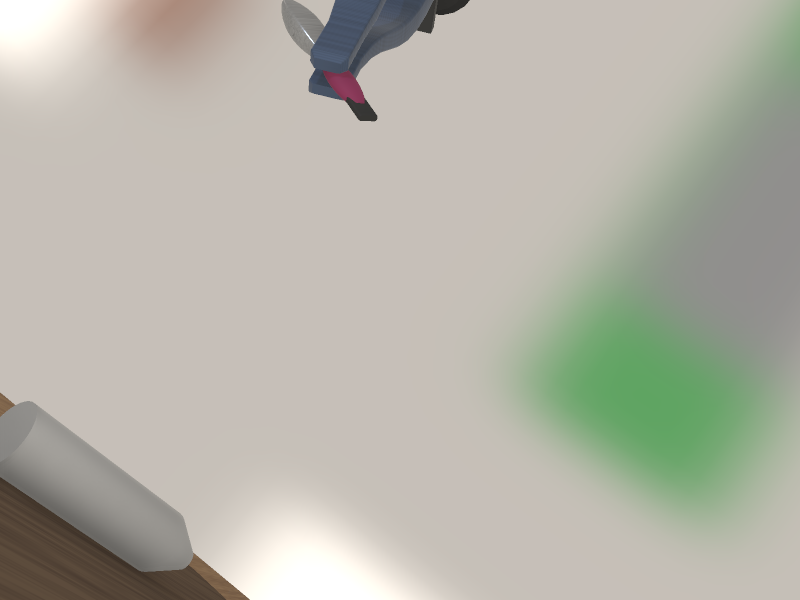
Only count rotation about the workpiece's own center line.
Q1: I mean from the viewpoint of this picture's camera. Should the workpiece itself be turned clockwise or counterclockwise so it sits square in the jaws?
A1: Counterclockwise

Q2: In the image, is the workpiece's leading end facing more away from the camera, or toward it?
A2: Toward

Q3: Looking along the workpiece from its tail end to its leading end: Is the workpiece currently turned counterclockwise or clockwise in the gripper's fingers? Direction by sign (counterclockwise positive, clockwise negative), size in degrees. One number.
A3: 13
